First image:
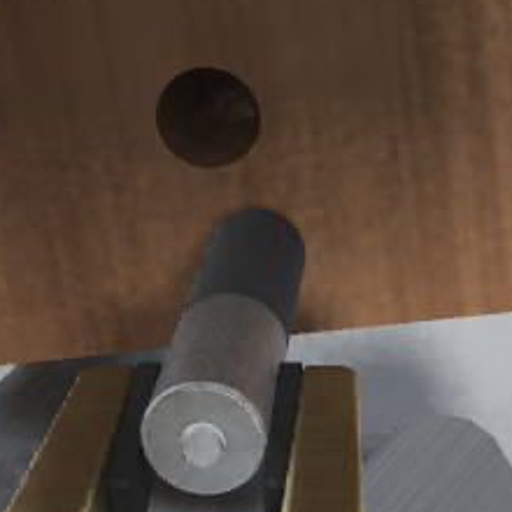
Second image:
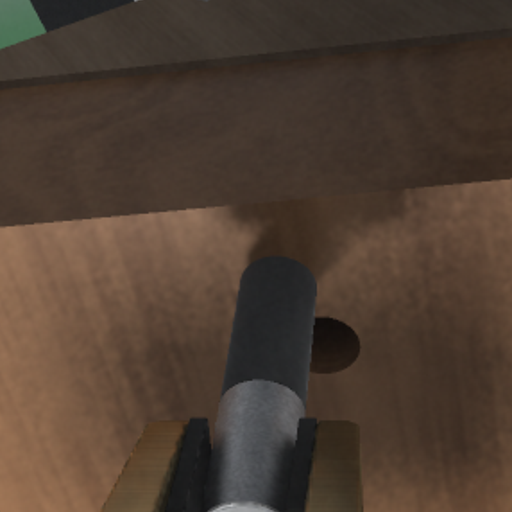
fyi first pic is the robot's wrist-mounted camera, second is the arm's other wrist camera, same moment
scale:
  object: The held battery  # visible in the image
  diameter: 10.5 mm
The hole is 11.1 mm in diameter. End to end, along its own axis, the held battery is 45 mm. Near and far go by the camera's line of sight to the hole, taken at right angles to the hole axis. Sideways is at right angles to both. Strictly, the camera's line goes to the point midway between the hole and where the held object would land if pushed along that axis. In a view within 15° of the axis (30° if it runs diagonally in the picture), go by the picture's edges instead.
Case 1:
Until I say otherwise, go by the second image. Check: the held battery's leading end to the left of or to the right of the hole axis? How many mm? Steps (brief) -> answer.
Tip at [278, 284], hole at [322, 345]
Gap along the axis ≈ 3.3 mm
Pushed straight in, it lands at [280, 269]
Its miss has a component of 49.3 px to the left
Scale that way ≈ 7.06 px/mm
Offset = 49.3 / 7.06 = 7.0 mm
Answer: 7.0 mm left

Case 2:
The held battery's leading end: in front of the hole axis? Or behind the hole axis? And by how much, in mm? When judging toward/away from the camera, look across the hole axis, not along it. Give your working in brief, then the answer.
The second image: tip at [278, 284], hole at [322, 345]
The first image: tip at [257, 253], hole at [208, 118]
Let g be the gap along the axis, d the offset away from the second image's camera, and s the offset to the right in the second image
s ≈ -7.0 mm
In the second image it looks -7.8 mm out along the axis: 0.67 g + 0.75 d + 0.02 s = -7.8
In the first image it looks 10.8 mm out along the axis: 0.3 g - 0.9 d + 0.3 s = 10.8
Solving: g = 3.4 mm, d = -13.2 mm
Answer: 13.2 mm in front
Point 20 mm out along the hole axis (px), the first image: [180, 176]
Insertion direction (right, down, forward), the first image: [0.00, -0.37, 0.93]
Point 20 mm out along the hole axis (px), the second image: [313, 444]
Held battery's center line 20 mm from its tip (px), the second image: [265, 385]
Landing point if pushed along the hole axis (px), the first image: [260, 242]

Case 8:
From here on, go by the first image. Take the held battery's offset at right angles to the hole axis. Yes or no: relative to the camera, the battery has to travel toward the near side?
Yes

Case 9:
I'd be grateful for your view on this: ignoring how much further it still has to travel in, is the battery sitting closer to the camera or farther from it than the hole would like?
farther

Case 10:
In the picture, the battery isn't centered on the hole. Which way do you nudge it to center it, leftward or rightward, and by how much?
Leftward, 9.8 mm

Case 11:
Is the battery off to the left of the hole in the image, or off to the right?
It's off to the right.
